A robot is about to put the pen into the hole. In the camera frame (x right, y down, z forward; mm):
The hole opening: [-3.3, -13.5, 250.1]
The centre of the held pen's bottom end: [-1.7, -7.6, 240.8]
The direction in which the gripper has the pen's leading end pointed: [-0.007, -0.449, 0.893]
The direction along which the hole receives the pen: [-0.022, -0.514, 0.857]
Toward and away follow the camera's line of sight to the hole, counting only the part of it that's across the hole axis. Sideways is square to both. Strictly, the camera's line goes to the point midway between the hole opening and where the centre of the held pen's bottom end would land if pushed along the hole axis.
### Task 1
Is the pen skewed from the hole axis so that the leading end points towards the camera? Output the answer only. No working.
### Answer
no
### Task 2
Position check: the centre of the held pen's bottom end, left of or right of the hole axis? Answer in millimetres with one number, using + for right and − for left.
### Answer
+1.3
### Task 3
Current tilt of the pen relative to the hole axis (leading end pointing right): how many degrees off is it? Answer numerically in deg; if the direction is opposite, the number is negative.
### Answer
+1
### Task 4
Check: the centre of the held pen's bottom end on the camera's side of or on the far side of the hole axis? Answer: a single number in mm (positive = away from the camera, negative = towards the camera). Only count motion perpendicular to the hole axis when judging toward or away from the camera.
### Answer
+0.3
